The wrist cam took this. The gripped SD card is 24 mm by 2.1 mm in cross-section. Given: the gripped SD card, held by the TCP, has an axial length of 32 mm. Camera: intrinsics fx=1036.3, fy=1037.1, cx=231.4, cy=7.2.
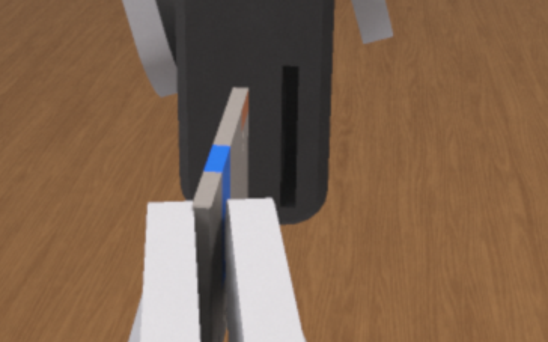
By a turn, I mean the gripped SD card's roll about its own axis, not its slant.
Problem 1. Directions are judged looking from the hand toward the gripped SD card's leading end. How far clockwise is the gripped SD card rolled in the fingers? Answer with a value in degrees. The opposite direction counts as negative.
1

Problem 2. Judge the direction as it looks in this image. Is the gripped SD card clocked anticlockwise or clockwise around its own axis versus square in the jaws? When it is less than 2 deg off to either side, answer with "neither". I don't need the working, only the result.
neither
